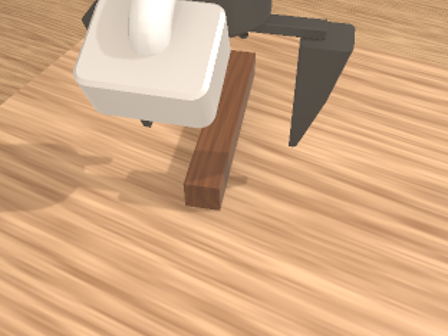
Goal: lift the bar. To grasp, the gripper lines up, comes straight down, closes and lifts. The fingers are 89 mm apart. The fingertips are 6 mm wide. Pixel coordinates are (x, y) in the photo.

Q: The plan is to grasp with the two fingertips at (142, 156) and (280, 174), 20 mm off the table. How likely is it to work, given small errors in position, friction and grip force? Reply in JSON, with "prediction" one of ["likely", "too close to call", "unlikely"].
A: {"prediction": "too close to call"}
